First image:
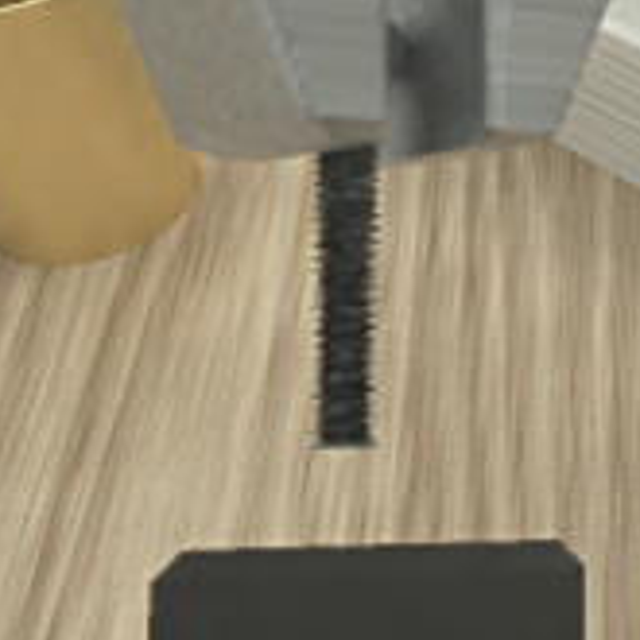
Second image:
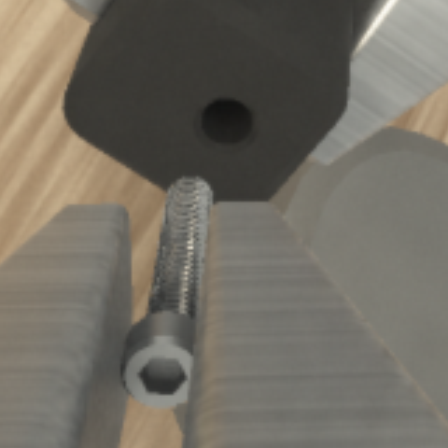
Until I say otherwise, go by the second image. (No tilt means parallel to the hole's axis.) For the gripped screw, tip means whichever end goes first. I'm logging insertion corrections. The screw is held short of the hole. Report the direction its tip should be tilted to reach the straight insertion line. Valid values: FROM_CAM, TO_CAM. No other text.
TO_CAM
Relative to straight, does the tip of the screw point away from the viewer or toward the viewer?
away
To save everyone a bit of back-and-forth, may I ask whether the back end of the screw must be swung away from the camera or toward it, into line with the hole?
Away
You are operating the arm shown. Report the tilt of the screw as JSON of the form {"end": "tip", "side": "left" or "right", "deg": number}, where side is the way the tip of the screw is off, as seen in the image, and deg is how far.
{"end": "tip", "side": "left", "deg": 2}
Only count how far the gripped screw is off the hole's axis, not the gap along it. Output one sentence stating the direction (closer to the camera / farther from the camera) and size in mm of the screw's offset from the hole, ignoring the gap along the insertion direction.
The screw is 3 mm farther from the camera.
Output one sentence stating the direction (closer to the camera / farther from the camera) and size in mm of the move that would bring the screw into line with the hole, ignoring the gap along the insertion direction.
Move it 3 mm closer to the camera.
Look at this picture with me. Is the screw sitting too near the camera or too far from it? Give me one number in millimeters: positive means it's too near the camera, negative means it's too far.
-3 mm
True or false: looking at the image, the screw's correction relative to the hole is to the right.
True
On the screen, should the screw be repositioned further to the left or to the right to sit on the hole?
It should be repositioned further to the right.
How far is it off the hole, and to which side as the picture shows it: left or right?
1 mm to the left
